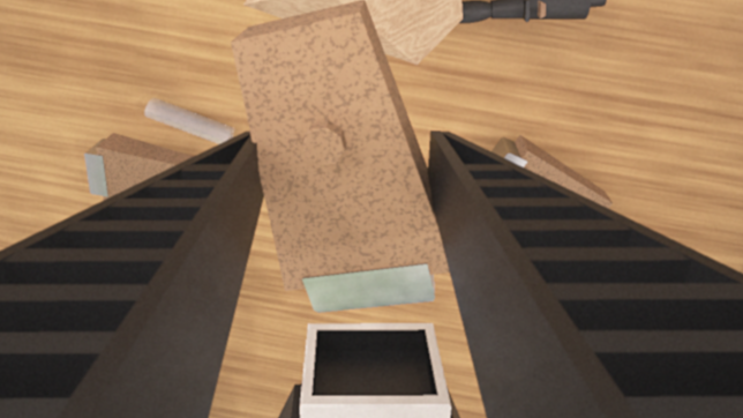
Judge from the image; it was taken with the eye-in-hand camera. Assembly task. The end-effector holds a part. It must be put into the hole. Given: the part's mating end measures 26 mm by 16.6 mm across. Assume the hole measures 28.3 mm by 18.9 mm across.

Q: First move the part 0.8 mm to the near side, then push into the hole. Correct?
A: Not yet. Tilt the part's tail end 14 deg right and 3 deg to the far side, pivoting on its tip. Roll it 7 deg counterclockwise, as seen from its tail end. Then make that move, and push it straight in.

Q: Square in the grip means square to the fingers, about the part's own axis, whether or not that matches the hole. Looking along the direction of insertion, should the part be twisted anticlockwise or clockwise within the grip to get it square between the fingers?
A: anticlockwise

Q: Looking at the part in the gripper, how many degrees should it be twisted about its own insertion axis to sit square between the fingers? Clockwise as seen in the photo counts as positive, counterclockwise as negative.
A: -7°

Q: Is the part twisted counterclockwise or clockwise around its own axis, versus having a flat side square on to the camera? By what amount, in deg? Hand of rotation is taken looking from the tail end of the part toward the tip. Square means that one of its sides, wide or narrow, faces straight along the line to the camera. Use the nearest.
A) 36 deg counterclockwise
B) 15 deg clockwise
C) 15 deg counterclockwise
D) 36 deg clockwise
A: B

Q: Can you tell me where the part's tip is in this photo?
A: (376, 279)

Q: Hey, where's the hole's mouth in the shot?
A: (372, 360)

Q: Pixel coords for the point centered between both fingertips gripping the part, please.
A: (347, 157)

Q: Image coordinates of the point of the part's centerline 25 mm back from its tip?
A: (349, 187)

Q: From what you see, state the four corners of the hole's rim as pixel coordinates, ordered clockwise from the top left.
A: (316, 329), (425, 329), (438, 395), (311, 396)

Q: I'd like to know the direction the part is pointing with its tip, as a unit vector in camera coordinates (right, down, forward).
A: [0.25, 0.89, 0.39]

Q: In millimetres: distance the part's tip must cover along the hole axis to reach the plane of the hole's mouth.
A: 23.4 mm

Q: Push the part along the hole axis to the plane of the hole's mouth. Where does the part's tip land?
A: (374, 357)

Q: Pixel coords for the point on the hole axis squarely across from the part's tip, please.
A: (374, 282)

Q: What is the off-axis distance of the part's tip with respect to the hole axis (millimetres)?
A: 0.9

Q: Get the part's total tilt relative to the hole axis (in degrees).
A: 14
